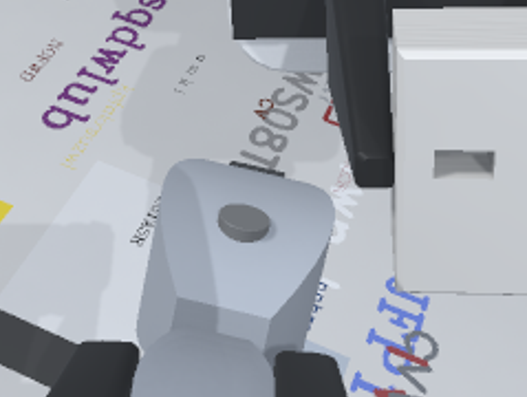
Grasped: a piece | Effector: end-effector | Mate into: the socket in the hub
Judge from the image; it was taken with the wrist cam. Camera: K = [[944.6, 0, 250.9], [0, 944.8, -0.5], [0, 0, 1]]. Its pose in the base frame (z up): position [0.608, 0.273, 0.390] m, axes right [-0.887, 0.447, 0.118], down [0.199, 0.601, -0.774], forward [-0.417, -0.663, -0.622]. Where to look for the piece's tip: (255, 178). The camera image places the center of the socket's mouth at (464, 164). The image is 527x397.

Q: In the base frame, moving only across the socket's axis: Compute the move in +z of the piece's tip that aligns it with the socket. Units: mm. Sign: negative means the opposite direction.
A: 5
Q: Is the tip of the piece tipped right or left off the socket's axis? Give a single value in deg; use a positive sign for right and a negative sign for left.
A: 0
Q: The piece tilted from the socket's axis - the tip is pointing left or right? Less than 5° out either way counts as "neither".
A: neither
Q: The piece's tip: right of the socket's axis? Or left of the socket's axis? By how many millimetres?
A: left, 28 mm
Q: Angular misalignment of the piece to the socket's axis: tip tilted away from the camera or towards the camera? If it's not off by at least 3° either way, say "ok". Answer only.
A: away
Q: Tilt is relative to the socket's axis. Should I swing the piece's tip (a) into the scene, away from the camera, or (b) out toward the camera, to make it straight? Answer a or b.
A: b
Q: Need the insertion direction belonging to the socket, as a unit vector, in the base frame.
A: [-0.55, -0.78, -0.29]
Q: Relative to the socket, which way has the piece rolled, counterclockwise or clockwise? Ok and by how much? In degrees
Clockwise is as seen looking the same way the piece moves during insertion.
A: clockwise, 13°
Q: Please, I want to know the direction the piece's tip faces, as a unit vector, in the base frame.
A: [-0.55, -0.74, -0.39]
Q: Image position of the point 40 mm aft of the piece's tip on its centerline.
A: (212, 361)
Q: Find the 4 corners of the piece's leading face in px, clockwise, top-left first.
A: (231, 159), (285, 172), (279, 197), (225, 184)
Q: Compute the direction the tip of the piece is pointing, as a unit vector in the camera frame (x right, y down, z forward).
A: [0.11, -0.25, 0.96]
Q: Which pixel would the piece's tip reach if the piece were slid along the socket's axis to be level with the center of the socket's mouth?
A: (258, 160)
